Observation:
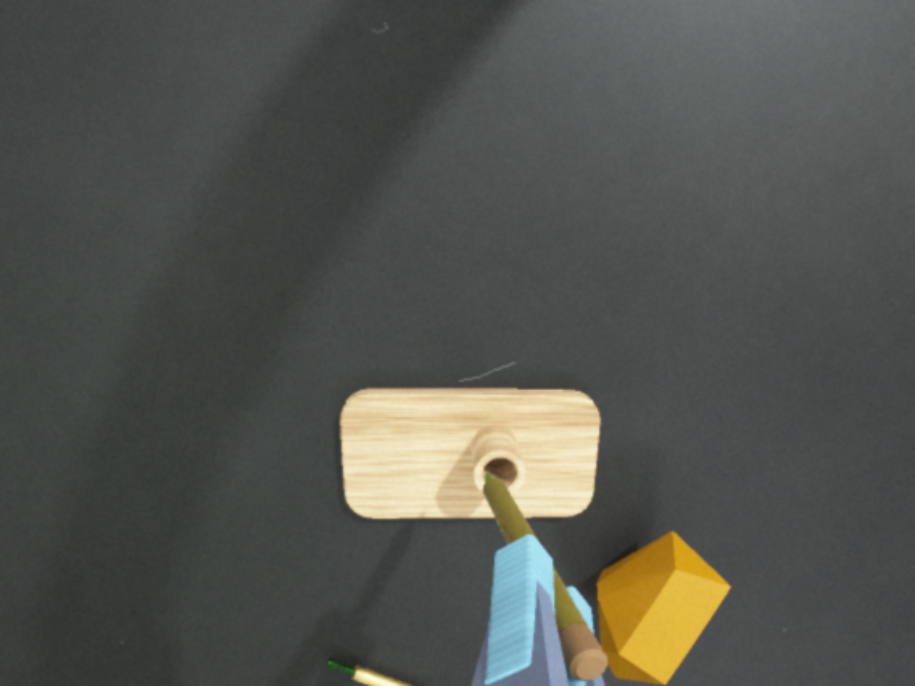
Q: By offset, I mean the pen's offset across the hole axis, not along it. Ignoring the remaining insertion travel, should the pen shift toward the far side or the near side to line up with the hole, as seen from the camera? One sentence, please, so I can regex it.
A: It should shift toward the far side.
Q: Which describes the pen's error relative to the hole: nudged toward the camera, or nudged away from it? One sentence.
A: It's nudged toward the camera.
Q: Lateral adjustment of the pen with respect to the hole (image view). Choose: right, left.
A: Right
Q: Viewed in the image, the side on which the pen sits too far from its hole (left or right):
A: Left
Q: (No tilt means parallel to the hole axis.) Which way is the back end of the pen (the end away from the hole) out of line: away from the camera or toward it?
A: Toward it
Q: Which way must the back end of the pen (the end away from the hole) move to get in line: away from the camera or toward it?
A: Away from the camera
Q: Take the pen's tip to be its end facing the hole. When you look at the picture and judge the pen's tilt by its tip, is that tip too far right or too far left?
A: The tip is too far left.
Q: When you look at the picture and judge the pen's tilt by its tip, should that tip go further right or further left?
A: The tip should go further right.
